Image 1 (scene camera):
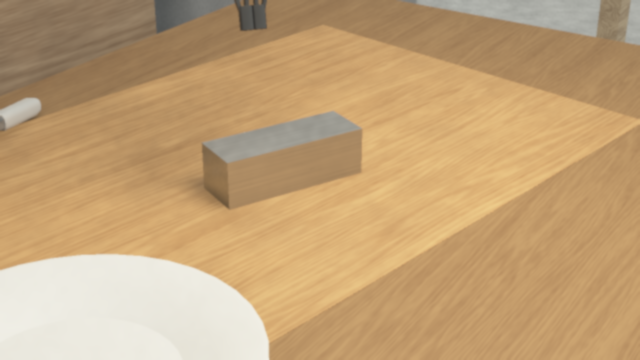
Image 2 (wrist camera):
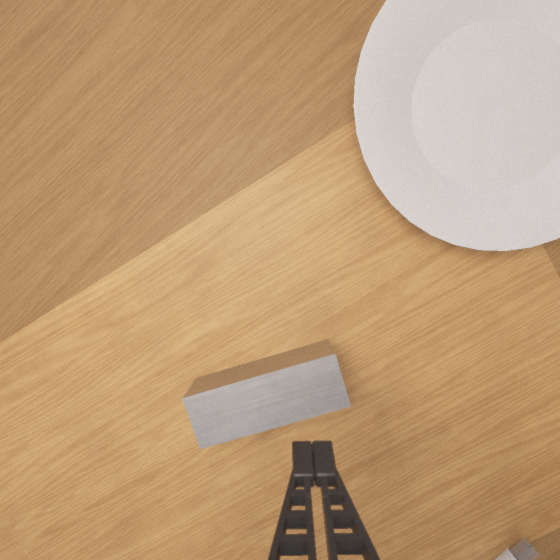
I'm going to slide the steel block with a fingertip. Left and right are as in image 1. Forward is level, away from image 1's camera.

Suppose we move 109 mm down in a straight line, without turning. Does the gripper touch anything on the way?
Yes
